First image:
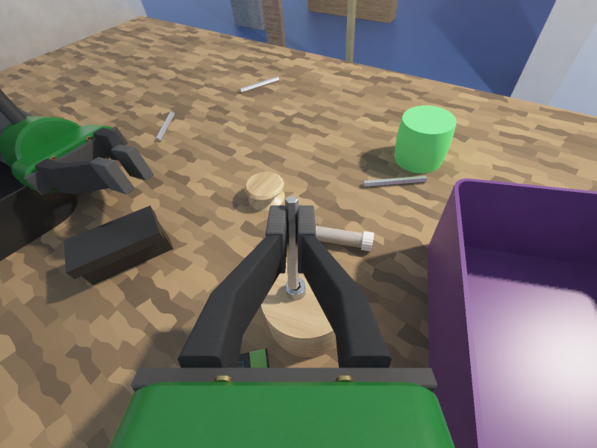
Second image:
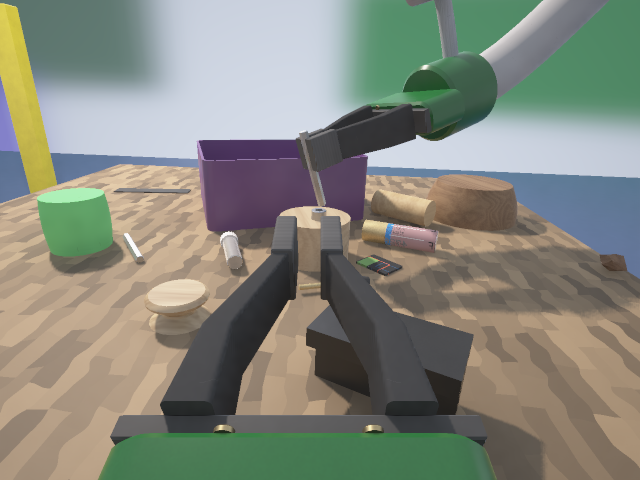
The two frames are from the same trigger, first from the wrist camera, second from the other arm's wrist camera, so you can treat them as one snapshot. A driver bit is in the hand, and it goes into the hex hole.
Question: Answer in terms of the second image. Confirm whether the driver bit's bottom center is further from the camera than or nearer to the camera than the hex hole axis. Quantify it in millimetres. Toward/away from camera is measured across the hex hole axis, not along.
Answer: Further, 0.8 mm
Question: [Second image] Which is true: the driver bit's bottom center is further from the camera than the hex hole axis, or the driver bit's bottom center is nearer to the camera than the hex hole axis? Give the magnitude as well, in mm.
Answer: Further, 0.8 mm
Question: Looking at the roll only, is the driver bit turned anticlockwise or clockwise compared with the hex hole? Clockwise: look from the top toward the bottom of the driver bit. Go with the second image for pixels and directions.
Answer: Anticlockwise
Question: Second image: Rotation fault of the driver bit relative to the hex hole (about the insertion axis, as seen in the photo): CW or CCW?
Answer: CCW
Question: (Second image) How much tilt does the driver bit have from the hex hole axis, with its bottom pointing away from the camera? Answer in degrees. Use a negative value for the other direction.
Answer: 6
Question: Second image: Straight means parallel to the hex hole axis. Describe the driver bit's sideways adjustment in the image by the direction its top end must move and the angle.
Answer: Right, 16°
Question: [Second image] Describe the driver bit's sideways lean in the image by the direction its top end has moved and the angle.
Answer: Left, 16°
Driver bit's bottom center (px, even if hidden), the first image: (293, 286)
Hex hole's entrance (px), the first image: (295, 285)
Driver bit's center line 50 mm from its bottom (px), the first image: (292, 219)
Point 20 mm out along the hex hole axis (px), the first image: (292, 269)
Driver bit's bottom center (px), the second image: (322, 205)
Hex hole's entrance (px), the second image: (319, 210)
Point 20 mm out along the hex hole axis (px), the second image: (319, 186)
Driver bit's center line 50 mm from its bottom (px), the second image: (307, 147)
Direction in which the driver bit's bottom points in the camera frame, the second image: [0.24, 0.87, 0.44]
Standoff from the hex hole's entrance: 4.2 mm
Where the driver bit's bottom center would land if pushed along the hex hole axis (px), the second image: (322, 209)
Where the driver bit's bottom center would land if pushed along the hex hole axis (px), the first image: (294, 289)
